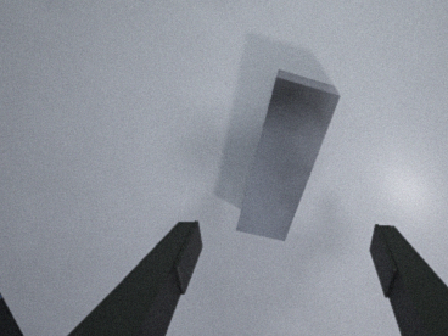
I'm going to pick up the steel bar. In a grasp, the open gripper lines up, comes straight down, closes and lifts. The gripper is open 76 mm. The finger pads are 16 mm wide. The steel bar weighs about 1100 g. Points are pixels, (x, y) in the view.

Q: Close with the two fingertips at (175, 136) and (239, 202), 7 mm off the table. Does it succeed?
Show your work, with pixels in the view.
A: Way in: a finger hits the steel bar at (244, 213).
Answer: No
